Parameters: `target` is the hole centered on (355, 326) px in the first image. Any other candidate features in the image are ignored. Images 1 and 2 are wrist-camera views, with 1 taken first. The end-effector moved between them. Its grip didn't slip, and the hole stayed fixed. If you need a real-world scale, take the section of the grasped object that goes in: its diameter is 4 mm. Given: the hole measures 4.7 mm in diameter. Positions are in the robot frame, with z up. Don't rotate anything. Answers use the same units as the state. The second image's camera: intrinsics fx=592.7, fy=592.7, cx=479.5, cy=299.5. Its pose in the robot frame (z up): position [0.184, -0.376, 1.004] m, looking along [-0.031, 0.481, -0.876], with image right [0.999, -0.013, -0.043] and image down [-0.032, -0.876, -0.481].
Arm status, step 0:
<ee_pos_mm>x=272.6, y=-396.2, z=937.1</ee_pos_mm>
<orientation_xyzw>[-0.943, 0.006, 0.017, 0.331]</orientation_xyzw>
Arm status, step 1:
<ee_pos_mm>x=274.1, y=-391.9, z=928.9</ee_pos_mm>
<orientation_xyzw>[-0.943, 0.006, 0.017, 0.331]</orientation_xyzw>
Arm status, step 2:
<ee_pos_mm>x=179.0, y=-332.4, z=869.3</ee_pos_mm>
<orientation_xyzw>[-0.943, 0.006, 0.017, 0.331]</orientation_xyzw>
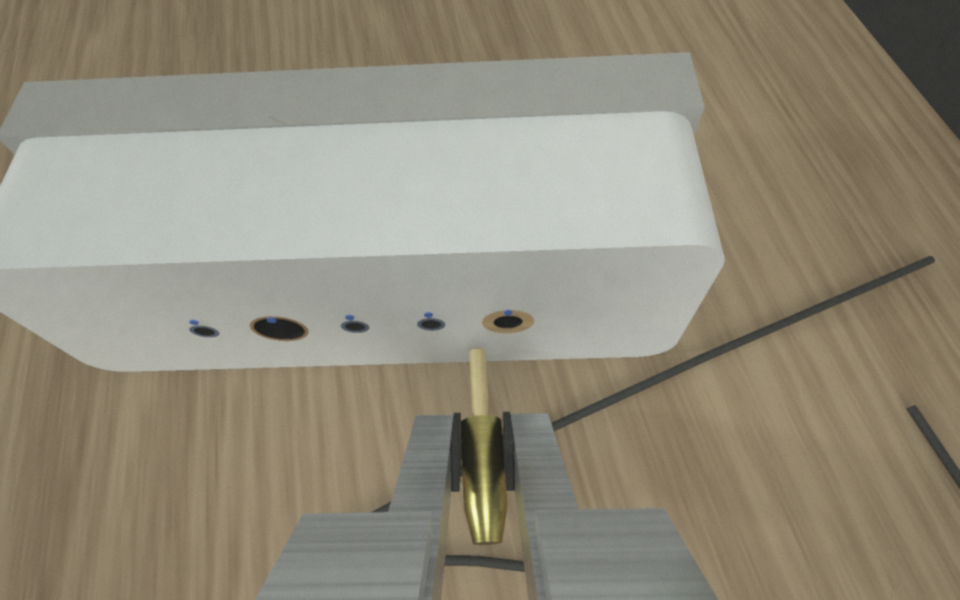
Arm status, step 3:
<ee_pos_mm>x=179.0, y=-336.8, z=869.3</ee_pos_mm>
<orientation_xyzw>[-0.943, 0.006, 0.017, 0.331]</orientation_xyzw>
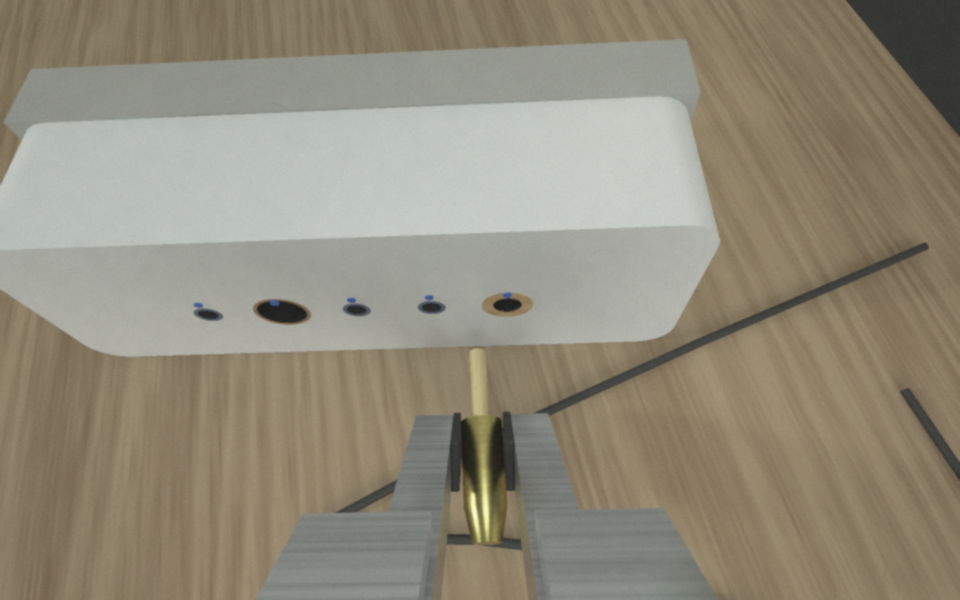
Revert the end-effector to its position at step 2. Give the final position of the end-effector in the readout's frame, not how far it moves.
x=179.0, y=-332.4, z=869.3
